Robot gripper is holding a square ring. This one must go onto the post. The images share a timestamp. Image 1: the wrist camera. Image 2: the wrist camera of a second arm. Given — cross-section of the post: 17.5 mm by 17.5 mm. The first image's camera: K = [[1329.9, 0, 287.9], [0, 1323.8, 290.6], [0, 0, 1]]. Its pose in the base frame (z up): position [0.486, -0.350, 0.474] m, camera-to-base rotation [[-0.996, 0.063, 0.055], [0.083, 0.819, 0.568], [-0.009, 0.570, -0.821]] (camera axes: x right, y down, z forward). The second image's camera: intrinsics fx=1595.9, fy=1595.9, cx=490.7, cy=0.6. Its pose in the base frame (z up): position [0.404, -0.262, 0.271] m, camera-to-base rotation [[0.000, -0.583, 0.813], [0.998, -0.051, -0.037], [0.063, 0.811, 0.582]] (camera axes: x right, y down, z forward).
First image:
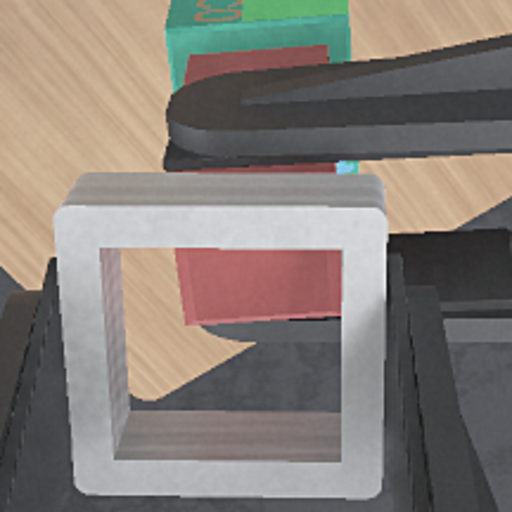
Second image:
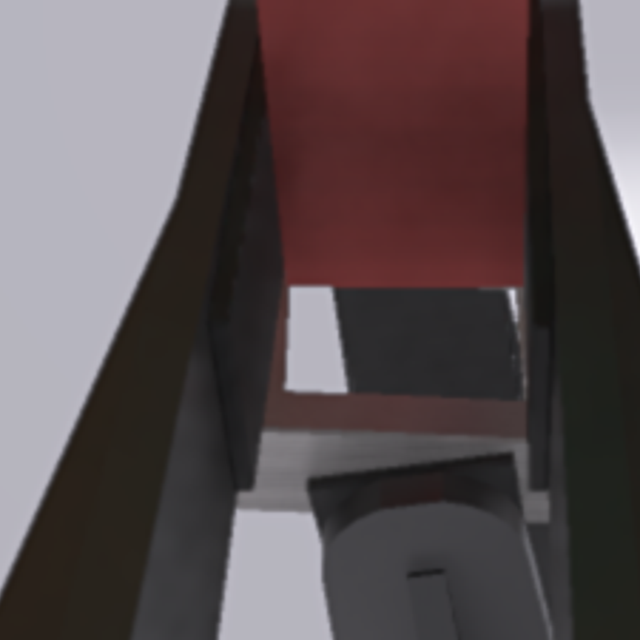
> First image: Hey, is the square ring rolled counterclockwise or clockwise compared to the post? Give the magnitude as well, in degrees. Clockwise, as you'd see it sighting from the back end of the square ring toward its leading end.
clockwise, 4 degrees
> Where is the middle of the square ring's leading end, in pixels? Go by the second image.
(418, 294)
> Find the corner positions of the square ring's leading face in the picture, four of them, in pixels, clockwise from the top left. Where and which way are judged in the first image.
(74, 171), (384, 172), (379, 446), (94, 443)
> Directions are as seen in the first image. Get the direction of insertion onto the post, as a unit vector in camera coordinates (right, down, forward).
[0.01, -0.52, 0.86]
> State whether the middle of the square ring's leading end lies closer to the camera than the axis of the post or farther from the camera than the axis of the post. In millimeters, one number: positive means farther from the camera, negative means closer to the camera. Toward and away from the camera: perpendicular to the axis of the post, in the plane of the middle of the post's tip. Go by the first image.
1
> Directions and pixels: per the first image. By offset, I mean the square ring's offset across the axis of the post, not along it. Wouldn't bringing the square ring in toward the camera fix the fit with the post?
Yes
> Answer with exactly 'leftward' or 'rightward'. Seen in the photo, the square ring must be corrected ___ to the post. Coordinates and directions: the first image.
rightward
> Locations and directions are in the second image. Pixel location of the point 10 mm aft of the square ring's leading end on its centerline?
(403, 372)
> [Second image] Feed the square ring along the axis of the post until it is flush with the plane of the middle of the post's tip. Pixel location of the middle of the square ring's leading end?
(415, 203)
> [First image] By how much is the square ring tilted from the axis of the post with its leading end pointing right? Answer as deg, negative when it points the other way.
3
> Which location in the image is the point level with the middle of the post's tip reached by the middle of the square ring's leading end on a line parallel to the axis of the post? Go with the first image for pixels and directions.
(236, 261)
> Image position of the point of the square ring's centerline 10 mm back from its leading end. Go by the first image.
(223, 357)
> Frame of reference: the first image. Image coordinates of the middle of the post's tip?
(257, 258)
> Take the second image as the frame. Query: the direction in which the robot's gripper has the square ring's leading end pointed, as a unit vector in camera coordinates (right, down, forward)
[0.16, -0.79, -0.59]
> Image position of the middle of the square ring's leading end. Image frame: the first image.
(232, 314)
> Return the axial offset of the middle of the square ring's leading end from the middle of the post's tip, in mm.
10 mm
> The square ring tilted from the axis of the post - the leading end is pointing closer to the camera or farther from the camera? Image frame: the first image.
farther
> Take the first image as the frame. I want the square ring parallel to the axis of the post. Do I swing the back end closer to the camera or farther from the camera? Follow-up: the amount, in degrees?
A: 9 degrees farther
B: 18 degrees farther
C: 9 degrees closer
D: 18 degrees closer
A
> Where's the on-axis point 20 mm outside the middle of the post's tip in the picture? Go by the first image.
(251, 365)
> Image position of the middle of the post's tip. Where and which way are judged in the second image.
(410, 221)
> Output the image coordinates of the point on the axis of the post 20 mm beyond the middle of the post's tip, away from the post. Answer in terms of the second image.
(417, 392)
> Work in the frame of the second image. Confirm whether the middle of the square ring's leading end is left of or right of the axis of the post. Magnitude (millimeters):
0 mm
